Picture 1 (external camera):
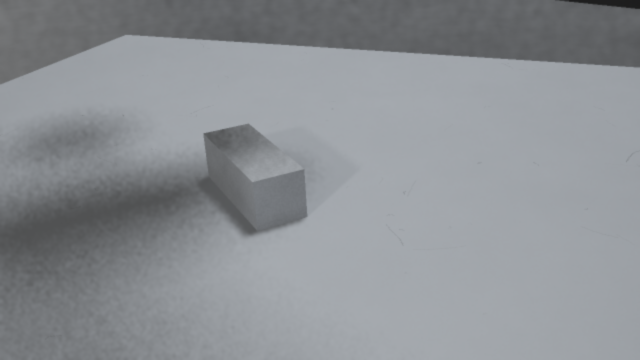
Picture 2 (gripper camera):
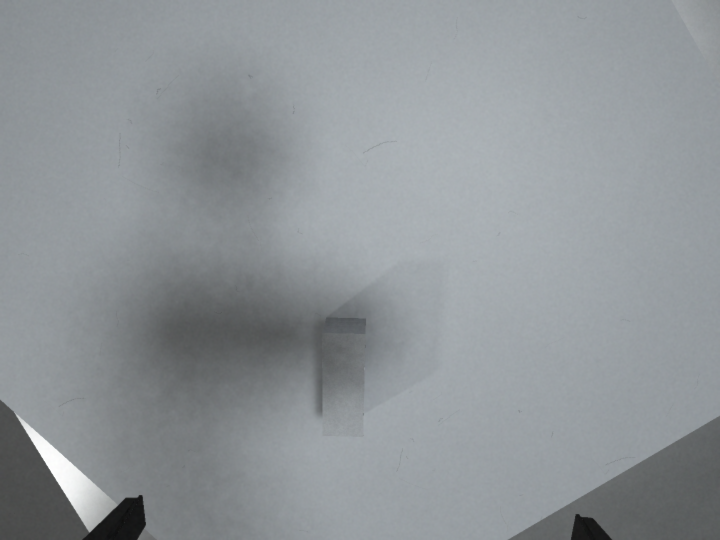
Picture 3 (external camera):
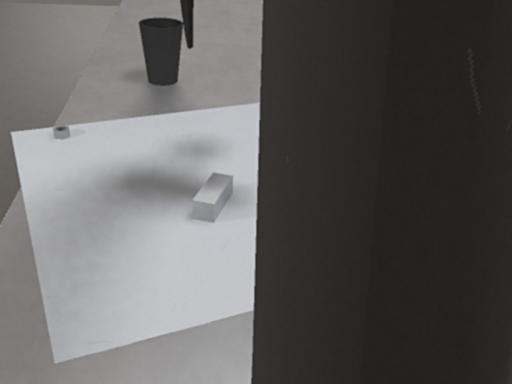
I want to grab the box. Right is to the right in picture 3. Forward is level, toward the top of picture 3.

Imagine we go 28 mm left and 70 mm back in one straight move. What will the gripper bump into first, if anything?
Nothing
